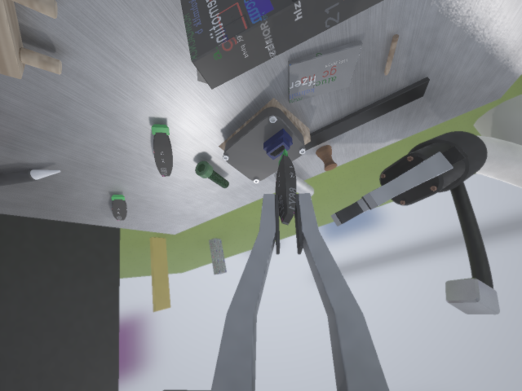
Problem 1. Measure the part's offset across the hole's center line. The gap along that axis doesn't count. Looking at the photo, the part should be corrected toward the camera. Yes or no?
No
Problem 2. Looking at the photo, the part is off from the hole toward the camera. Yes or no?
Yes
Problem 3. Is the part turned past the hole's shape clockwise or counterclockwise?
counterclockwise
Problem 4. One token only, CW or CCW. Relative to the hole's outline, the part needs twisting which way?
CW
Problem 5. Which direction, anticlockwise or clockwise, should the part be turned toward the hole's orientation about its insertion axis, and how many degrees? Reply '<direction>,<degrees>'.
clockwise,28
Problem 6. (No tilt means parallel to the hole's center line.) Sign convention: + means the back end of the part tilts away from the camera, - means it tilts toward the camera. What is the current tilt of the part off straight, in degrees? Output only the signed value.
-14
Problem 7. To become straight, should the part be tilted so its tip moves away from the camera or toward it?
It should be tilted so its tip moves toward the camera.
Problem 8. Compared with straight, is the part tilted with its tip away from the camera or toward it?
It's tilted with its tip away from the camera.
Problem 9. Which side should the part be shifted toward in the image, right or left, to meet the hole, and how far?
Left, 4.4 mm
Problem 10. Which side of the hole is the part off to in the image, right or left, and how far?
Right, 4.4 mm
